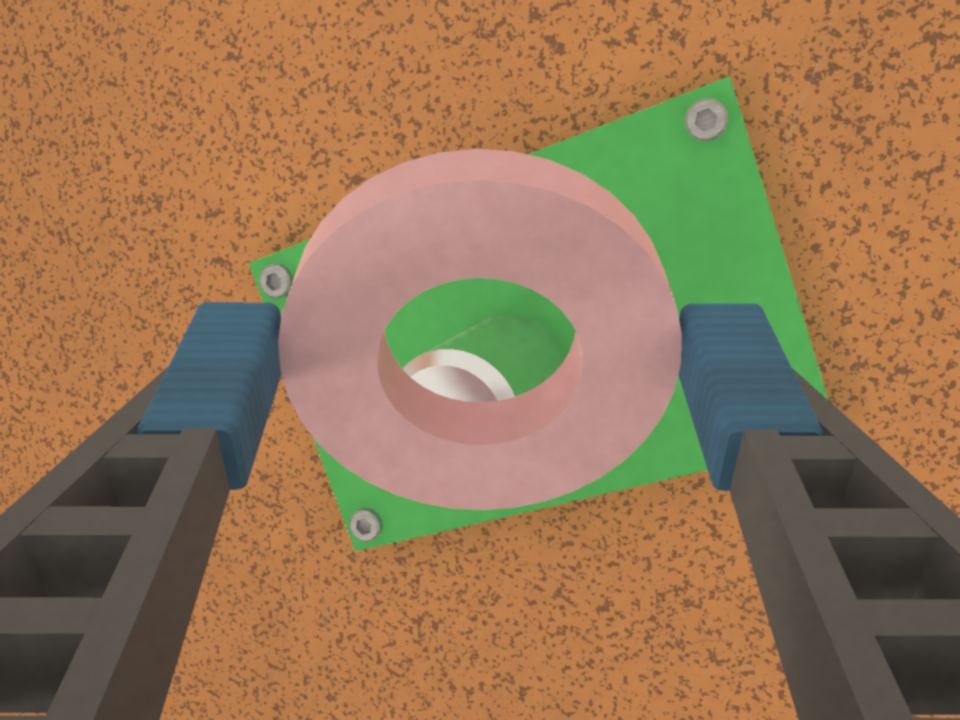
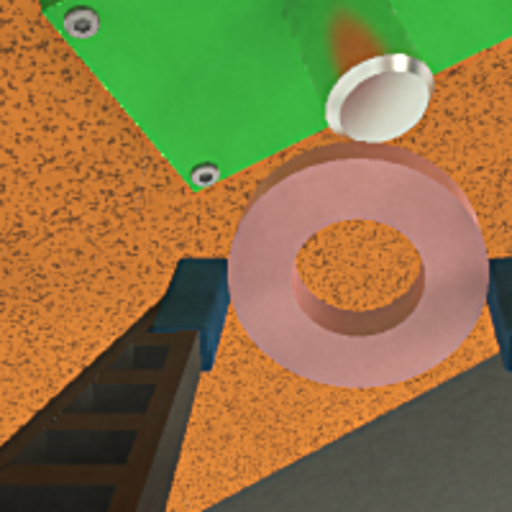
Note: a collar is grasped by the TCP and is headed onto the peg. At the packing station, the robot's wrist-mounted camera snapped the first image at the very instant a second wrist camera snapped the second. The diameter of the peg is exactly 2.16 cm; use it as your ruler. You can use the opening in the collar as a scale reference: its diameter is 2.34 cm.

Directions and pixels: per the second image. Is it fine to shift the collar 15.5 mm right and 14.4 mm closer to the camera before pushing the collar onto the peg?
Not yet. Tilt the collar's tail end 9 degrees right and 28 degrees farther from the camera, pivoting on its leading end. Then make that move, and slide it straight on.
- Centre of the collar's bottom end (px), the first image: (480, 326)
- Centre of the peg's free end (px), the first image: (447, 422)
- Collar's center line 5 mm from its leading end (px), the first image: (480, 350)
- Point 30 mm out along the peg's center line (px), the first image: (361, 492)
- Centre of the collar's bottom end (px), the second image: (358, 255)
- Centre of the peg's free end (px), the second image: (384, 107)
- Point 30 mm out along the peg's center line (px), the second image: (444, 226)
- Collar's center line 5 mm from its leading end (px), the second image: (358, 269)
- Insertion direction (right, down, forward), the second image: [-0.30, -0.66, 0.69]
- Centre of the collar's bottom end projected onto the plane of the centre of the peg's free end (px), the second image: (331, 186)
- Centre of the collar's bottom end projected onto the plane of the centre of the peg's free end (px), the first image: (518, 305)
